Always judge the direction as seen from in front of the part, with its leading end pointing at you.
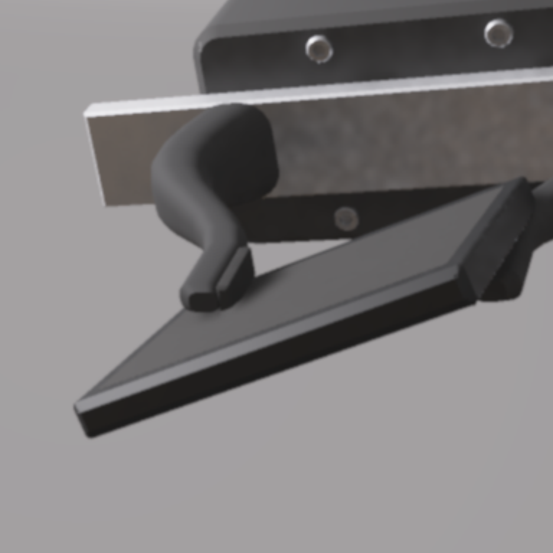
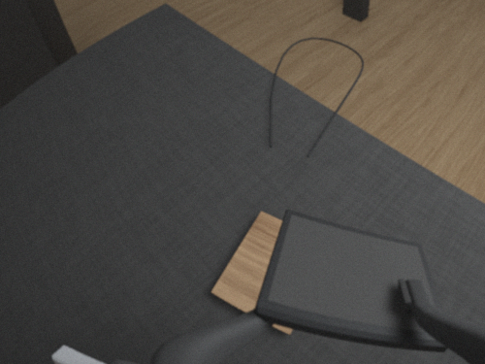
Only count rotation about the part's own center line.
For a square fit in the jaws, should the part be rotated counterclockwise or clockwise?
clockwise

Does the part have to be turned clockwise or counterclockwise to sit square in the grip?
clockwise
